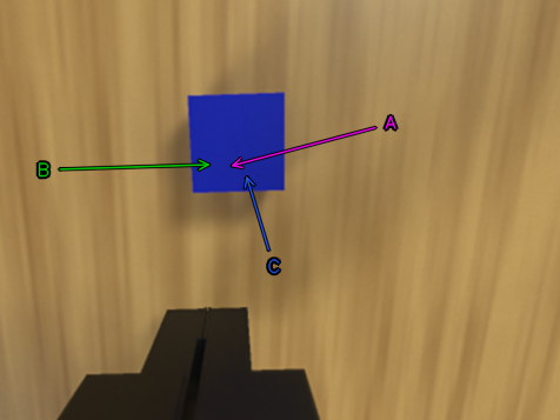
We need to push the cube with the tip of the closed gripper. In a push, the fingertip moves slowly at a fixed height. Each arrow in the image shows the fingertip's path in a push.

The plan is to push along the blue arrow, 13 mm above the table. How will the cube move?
It slides along with almost no turn.
